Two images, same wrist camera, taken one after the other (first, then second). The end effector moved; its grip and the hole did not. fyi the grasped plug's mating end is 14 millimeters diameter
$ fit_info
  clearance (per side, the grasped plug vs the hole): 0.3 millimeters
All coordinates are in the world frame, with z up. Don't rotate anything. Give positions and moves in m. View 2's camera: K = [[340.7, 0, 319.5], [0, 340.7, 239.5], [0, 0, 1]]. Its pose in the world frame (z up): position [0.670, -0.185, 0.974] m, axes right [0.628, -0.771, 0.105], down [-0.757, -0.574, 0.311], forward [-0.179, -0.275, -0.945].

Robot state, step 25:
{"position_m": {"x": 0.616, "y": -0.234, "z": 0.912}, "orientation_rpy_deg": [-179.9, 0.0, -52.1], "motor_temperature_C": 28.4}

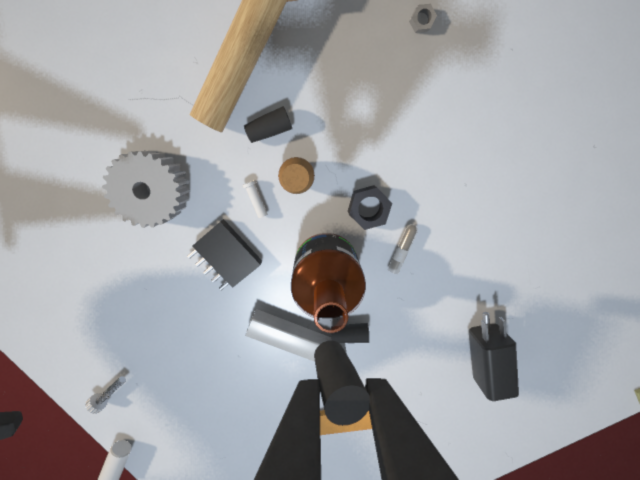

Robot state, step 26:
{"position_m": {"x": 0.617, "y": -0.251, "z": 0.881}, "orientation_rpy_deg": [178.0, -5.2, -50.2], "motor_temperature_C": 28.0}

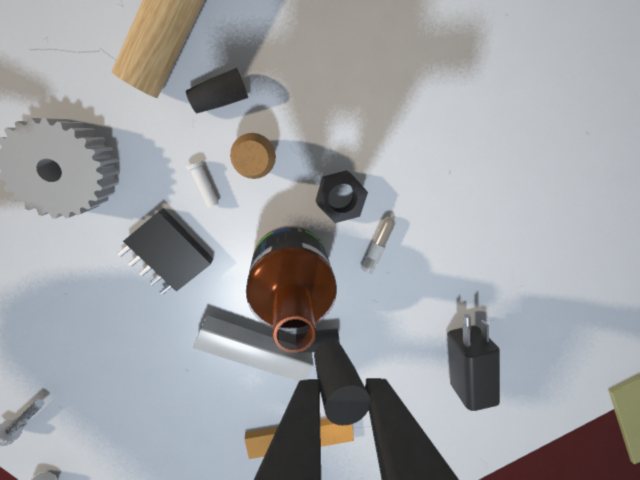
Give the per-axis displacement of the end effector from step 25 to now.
{"x": 0.001, "y": -0.017, "z": -0.031}

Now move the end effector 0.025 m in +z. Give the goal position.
{"x": 0.617, "y": -0.251, "z": 0.906}
